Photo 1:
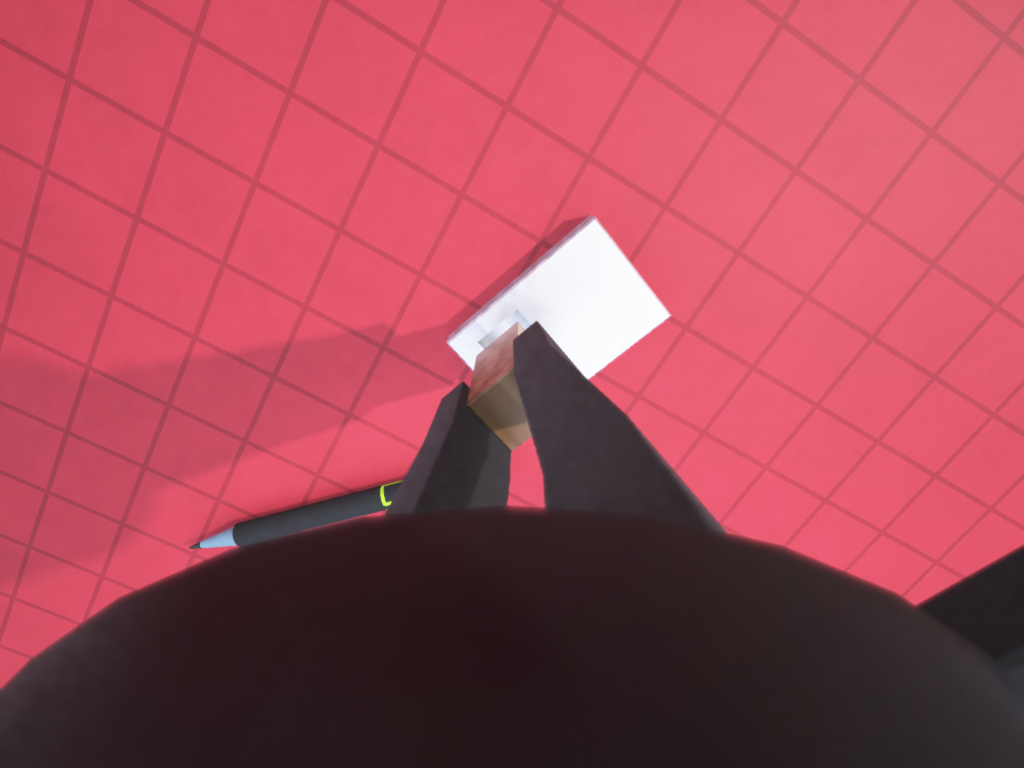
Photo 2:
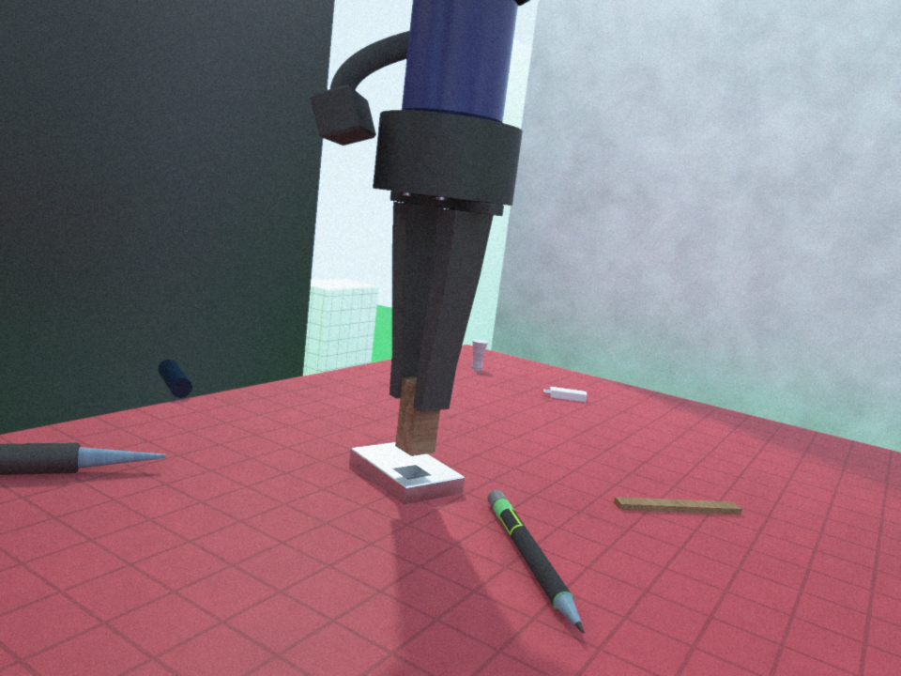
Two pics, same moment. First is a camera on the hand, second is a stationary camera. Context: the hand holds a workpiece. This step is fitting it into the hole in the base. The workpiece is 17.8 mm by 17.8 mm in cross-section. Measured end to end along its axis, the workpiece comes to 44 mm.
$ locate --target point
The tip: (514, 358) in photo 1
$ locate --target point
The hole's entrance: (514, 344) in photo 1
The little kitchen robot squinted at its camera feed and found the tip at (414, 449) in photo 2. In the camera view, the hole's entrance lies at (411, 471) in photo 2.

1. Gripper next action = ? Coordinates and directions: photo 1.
It's lined up and straight, so push it straight in.
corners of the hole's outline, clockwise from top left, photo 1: (477, 342), (517, 308), (550, 347), (511, 379)
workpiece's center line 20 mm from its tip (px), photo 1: (514, 378)
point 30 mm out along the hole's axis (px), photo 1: (514, 372)
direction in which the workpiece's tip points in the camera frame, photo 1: [0.00, -0.34, 0.94]
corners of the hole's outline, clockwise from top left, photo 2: (391, 468), (415, 464), (432, 475), (407, 479)
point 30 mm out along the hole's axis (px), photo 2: (417, 425)
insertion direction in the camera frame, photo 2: [-0.12, 0.97, 0.19]
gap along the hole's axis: 14.4 mm
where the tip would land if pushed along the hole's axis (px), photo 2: (412, 471)
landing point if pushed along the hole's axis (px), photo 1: (514, 345)
